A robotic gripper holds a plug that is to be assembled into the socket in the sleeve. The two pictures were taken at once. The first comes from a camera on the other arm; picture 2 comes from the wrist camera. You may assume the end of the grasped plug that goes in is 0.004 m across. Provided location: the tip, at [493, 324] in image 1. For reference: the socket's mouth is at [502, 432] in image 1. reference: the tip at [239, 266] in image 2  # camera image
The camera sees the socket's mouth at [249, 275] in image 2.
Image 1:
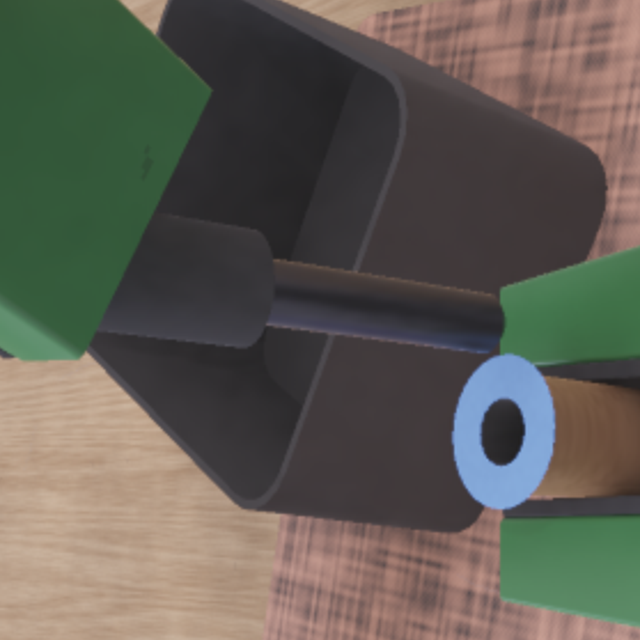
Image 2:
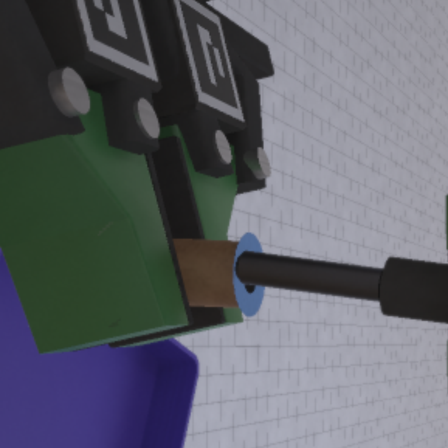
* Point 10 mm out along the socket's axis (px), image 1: [384, 420]
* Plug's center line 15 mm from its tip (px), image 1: [292, 295]
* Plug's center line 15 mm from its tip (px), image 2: [362, 282]
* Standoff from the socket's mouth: 1.6 mm
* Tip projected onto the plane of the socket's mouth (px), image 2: [227, 266]
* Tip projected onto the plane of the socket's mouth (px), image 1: [510, 327]
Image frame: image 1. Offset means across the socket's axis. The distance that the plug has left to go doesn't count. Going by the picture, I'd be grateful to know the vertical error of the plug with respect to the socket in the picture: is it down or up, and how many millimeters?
Up, 7.1 mm
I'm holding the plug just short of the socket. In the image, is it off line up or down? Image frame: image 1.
up
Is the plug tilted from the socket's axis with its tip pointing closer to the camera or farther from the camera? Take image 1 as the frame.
Closer
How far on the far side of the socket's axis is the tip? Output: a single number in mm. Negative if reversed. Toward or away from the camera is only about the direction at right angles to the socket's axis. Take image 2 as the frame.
-7.1
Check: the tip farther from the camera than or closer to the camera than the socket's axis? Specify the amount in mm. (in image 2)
7.1 mm closer
